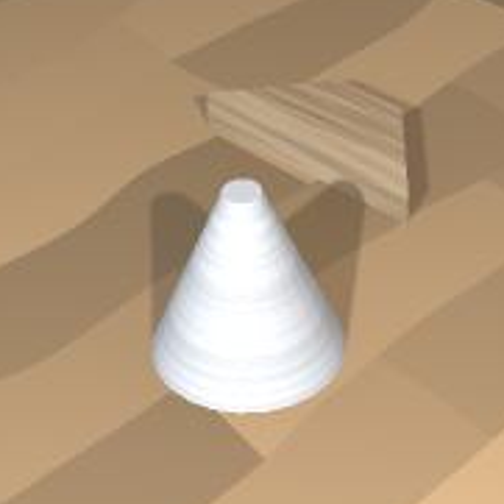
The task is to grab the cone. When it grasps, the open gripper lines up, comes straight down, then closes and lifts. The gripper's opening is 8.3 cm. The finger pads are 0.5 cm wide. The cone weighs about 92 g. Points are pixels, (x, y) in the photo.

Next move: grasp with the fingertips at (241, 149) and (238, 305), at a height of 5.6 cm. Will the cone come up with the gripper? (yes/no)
yes
